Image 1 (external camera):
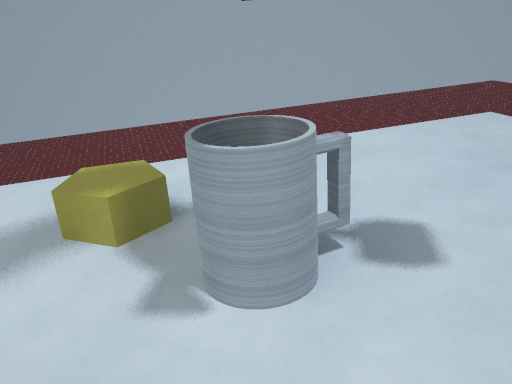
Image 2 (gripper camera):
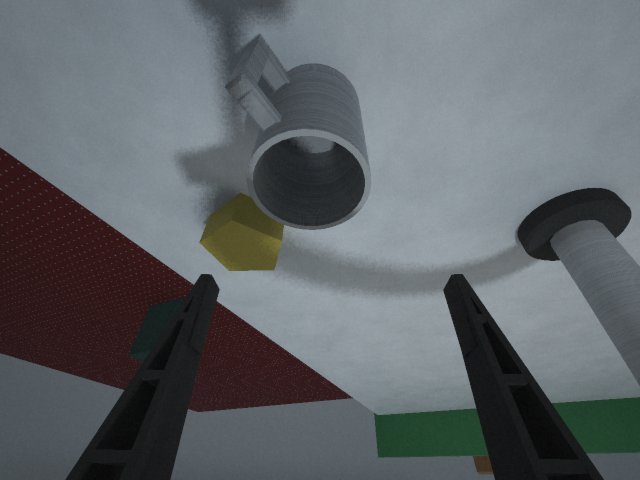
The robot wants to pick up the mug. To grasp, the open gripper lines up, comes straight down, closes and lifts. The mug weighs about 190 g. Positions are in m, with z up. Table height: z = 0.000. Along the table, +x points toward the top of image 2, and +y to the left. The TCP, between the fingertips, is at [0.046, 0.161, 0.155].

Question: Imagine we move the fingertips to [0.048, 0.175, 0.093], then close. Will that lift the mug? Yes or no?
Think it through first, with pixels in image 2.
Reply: Open fingertips: [220, 186] and [393, 185]
Their height above the table: 0.093 m
Way in: clear.
Between the pads: nothing. They close 0.002 m short of it.
Answer: No
